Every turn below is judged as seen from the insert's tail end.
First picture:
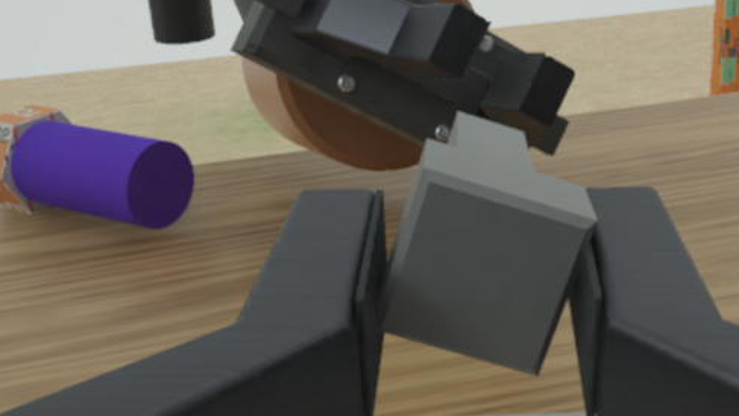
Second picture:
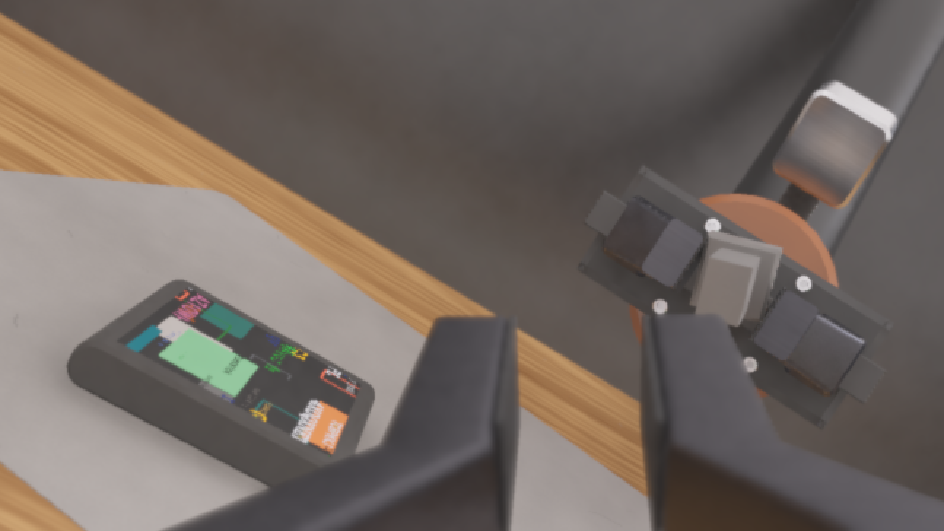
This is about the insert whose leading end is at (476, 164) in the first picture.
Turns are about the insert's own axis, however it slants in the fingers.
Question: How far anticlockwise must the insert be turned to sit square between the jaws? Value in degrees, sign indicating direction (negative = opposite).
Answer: 18
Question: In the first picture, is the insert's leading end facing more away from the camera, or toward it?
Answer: Away
